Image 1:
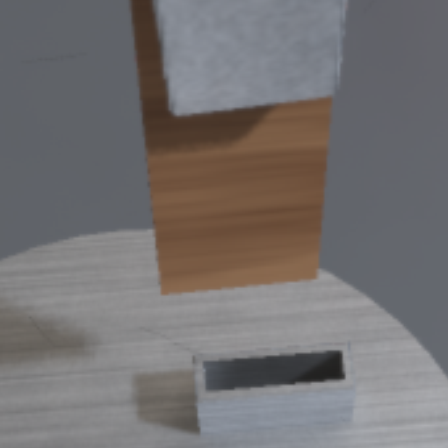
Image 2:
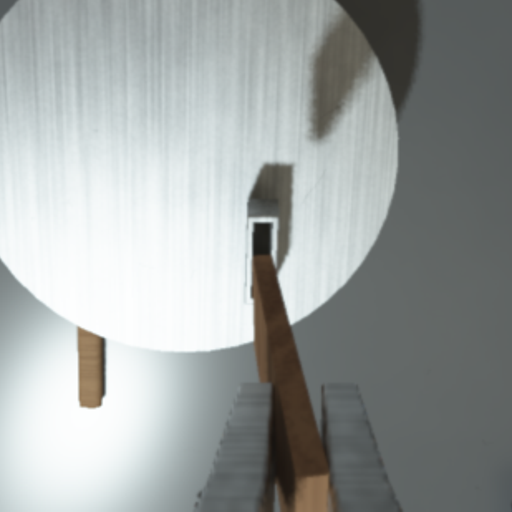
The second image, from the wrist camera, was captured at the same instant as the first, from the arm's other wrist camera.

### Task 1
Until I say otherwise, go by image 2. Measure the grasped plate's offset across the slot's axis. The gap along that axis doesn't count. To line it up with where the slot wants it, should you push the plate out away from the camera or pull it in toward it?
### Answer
Push out

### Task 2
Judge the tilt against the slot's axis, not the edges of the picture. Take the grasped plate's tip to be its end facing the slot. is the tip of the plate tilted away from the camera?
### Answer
no

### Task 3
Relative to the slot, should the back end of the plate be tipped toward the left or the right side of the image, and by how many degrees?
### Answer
Toward the left side, 6 degrees

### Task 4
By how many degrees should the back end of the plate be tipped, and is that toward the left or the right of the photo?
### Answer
6°, toward the left.

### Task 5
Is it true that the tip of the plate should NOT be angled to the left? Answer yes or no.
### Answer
yes

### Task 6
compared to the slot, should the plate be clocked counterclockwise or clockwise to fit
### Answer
clockwise

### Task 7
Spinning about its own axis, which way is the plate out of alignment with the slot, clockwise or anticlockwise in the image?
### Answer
It's out anticlockwise.

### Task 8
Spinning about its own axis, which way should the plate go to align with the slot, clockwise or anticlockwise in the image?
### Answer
It should go clockwise.
